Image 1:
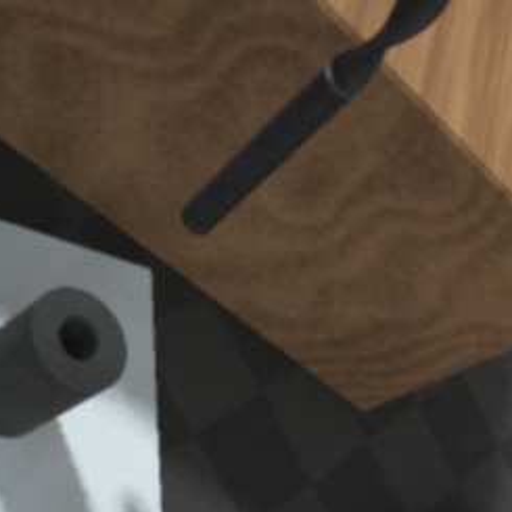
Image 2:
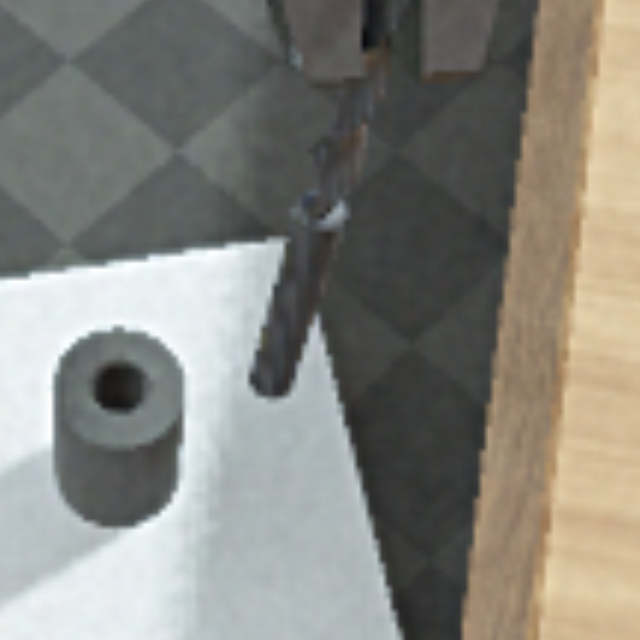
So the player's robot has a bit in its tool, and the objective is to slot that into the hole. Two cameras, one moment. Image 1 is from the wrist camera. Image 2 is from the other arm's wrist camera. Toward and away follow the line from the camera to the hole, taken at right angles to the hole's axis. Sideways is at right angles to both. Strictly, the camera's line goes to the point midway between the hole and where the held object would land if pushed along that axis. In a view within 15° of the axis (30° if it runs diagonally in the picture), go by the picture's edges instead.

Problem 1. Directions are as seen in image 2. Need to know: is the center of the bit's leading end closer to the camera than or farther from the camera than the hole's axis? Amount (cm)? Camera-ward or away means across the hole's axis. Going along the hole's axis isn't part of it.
closer, 0.38 cm

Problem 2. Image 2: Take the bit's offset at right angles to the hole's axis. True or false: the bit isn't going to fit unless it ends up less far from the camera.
False

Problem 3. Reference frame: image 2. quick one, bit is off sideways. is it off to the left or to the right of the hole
to the right

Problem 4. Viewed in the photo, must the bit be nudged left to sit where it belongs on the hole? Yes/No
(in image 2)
Yes

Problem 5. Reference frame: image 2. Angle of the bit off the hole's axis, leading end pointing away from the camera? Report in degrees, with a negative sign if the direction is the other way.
-5

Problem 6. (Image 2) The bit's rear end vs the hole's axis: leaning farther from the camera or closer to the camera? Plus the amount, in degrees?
farther, 5°

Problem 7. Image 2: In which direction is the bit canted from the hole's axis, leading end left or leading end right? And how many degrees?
left, 5°
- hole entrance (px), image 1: [80, 339]
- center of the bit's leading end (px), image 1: [193, 221]
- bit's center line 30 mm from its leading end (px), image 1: [394, 28]
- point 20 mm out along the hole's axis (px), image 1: [199, 262]
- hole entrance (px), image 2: [119, 386]
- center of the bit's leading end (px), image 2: [270, 382]
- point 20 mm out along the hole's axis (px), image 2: [122, 266]
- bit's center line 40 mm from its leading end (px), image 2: [368, 53]
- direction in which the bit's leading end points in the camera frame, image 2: [-0.04, 0.58, 0.82]
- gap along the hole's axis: 1.07 cm
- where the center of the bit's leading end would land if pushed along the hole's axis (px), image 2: [261, 441]
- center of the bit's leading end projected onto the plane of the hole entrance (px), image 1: [134, 263]

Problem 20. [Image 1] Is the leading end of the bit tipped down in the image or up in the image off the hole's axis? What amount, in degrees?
down, 6°

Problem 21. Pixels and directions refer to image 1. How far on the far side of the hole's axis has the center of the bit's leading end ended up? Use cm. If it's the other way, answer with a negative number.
1.21

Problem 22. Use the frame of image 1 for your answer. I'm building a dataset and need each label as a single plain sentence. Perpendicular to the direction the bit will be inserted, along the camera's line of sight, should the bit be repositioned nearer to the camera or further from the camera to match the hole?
It should be repositioned nearer to the camera.
